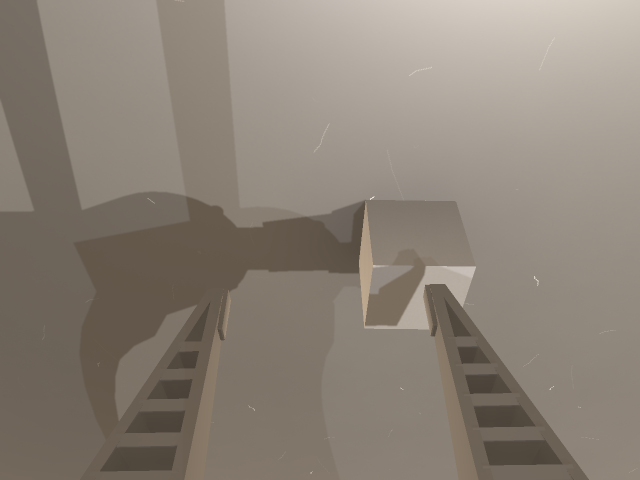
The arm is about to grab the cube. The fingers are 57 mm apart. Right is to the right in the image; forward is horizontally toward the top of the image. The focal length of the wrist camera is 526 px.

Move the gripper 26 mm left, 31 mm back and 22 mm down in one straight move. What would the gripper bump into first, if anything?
The cube

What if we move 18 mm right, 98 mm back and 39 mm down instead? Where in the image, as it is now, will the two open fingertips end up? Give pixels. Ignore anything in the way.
[301, 367] and [421, 364]
